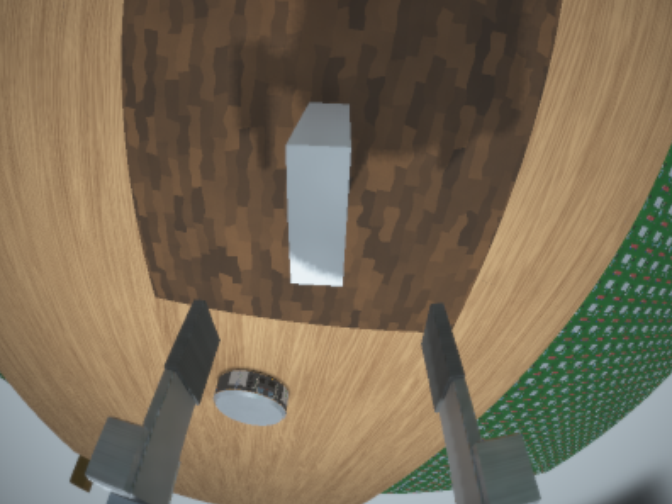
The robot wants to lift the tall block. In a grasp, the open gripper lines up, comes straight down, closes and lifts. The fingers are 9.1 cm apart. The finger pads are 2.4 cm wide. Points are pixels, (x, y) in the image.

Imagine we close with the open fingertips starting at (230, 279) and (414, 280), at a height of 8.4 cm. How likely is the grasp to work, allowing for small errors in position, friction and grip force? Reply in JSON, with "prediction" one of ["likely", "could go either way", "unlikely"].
{"prediction": "could go either way"}
